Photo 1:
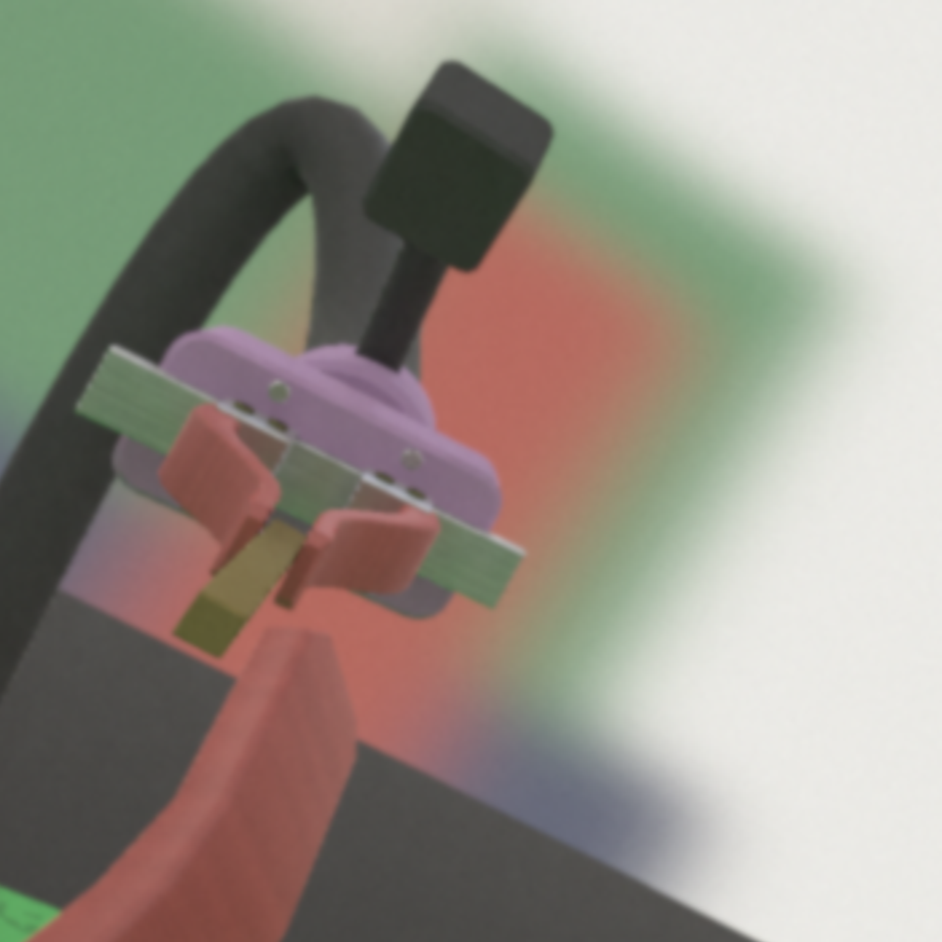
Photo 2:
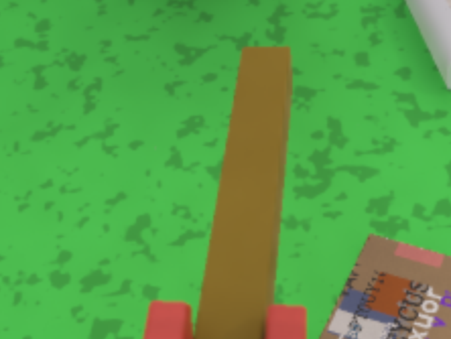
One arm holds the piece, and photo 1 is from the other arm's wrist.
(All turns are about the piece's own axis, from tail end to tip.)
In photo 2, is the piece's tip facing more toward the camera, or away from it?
away
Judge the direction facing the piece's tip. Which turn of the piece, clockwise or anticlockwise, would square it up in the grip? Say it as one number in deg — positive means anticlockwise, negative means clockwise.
5
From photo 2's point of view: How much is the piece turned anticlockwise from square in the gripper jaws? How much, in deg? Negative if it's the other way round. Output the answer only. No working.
5
